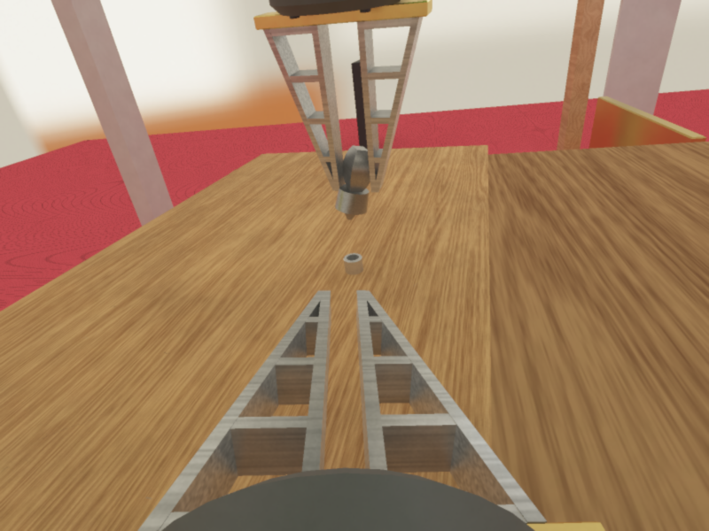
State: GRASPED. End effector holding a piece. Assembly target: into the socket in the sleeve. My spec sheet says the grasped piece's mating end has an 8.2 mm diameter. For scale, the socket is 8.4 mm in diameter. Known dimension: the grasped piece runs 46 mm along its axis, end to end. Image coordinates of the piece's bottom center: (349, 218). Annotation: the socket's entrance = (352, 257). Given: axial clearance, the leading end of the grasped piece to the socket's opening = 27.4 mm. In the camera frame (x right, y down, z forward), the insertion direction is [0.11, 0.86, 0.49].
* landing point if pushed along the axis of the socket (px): (353, 255)
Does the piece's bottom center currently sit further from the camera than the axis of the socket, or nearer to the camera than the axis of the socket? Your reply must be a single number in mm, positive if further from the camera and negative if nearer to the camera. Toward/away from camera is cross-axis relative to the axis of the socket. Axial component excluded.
2
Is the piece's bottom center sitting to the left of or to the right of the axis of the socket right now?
right
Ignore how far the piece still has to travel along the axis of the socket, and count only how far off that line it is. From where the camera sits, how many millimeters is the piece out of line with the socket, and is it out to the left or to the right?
1 mm, to the right
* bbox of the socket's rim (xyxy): [346, 254, 358, 260]
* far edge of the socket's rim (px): (352, 254)
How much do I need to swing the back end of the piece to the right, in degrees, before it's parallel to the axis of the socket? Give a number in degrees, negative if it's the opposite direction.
-15
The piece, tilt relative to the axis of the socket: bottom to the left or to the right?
left
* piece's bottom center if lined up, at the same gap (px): (348, 220)
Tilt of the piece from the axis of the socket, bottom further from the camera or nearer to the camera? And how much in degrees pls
0°
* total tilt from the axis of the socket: 15°
